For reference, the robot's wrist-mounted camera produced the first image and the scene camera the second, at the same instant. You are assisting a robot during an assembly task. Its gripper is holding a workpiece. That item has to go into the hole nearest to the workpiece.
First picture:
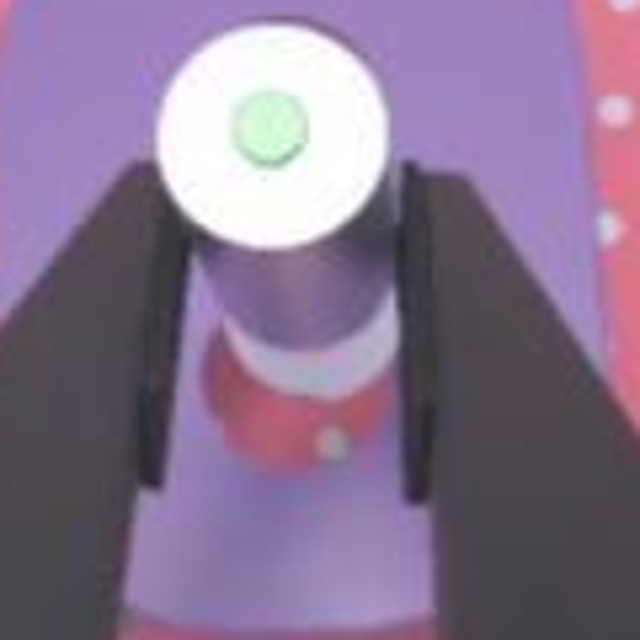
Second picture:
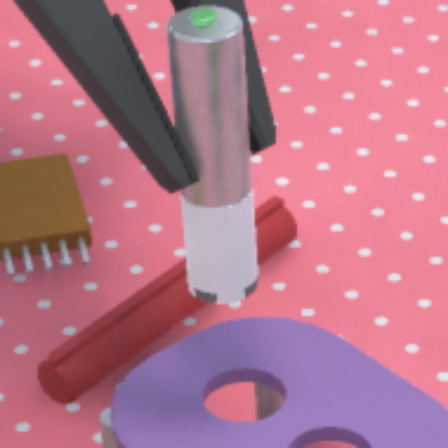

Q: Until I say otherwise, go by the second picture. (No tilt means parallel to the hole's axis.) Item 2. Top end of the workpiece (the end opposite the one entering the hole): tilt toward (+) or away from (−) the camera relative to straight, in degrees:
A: -2.1°
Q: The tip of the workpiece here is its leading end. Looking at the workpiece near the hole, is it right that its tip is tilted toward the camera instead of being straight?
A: Yes
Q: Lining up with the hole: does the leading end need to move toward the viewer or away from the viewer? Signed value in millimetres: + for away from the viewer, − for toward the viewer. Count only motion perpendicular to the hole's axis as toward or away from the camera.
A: 1
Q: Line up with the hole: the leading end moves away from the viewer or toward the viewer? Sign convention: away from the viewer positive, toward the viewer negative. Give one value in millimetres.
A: 1
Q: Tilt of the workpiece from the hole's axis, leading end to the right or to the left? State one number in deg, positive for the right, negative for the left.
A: 1.5
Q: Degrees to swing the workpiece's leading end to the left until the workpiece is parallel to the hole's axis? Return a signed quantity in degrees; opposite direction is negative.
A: 1.5
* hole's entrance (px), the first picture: (295, 375)
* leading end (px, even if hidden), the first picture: (315, 316)
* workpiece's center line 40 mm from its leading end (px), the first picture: (276, 154)
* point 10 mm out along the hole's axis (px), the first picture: (287, 343)
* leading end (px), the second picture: (223, 285)
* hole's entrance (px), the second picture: (244, 394)
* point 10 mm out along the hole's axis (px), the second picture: (242, 344)
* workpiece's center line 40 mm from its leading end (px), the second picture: (206, 47)
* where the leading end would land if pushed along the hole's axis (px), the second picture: (228, 397)
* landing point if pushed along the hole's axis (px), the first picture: (329, 389)
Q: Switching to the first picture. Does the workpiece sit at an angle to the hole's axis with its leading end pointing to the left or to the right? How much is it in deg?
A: right, 0.1°
